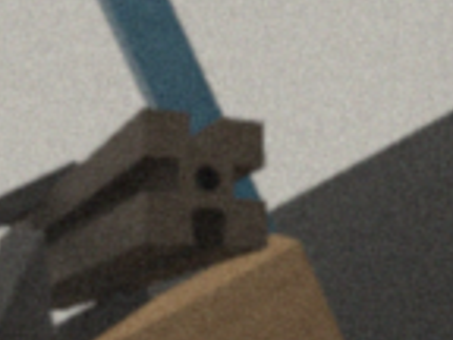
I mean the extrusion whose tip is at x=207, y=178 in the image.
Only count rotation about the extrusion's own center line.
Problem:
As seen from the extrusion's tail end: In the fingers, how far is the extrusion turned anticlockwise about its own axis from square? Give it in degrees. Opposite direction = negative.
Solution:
+32
